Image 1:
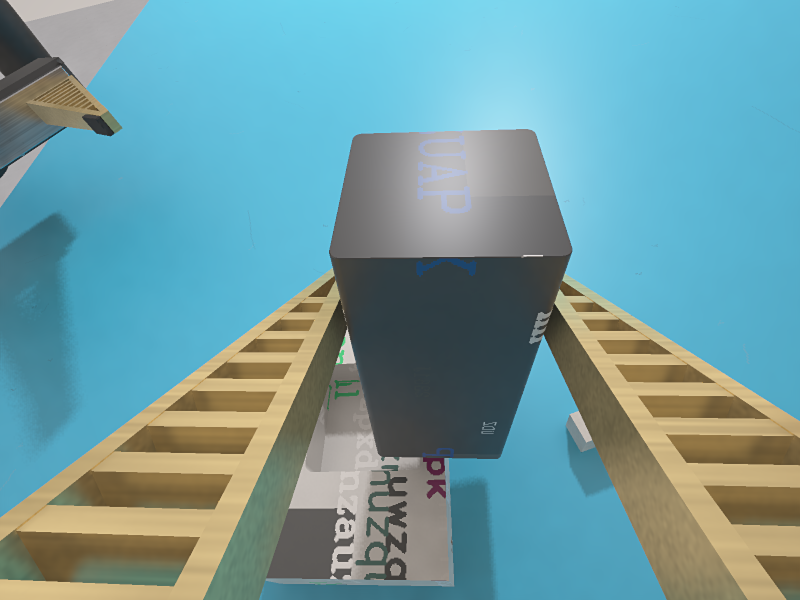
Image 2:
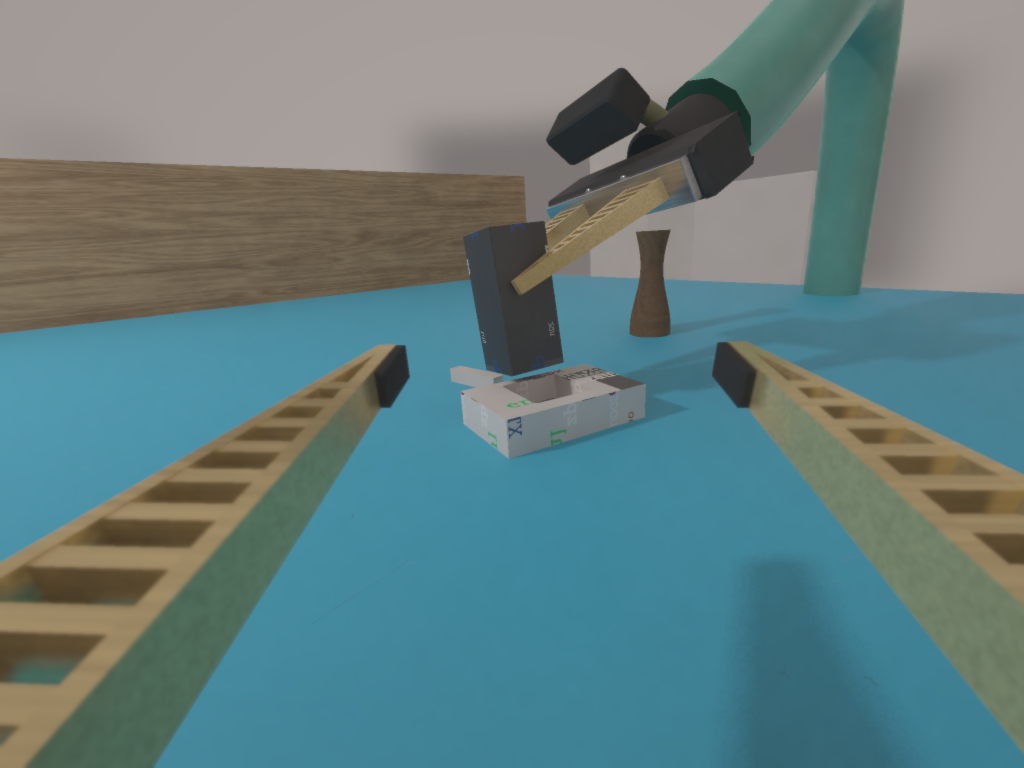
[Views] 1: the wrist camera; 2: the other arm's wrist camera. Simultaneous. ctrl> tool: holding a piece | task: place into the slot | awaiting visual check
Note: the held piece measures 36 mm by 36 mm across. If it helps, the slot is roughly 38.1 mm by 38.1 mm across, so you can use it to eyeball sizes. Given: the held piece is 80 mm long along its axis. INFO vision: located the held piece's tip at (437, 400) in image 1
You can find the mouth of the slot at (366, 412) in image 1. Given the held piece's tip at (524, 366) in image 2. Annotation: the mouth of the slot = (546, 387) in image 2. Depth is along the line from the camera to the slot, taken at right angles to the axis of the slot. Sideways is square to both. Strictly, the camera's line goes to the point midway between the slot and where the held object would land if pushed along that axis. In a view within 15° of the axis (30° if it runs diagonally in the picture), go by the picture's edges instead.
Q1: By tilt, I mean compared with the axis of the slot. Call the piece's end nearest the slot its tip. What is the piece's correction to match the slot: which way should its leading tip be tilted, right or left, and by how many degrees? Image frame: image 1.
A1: Right, 7 degrees
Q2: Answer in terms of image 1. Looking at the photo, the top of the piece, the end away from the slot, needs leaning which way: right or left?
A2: left
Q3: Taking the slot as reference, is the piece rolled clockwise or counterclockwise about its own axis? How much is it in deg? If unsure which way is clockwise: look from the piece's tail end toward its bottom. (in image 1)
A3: clockwise, 1°
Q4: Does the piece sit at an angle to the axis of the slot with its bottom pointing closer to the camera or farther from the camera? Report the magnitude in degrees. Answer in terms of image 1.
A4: 0°
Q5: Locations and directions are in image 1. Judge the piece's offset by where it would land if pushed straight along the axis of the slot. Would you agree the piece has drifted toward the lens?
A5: Yes
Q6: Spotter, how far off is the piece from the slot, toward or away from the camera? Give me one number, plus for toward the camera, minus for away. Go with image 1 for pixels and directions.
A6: +10 mm
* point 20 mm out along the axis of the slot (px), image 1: (351, 386)
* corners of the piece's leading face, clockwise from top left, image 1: (384, 352), (490, 353), (502, 459), (376, 456)
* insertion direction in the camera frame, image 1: [0.17, 0.60, 0.79]
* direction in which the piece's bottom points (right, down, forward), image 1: [0.05, 0.64, 0.76]
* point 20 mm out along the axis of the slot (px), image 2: (545, 353)
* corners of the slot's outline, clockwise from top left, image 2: (501, 386), (555, 374), (594, 389), (535, 403)
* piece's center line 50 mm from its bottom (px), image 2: (511, 283)
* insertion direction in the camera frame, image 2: [0.05, 0.95, 0.30]
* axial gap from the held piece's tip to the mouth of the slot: 7 mm
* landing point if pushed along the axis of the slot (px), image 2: (524, 377)
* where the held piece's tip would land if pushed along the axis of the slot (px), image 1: (440, 410)
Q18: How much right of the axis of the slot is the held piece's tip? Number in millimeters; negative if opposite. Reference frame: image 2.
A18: -13
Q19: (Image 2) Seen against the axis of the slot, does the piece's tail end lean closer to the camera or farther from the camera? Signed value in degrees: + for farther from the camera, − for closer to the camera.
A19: +4
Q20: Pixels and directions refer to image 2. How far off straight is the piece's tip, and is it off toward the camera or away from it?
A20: 4°, toward the camera
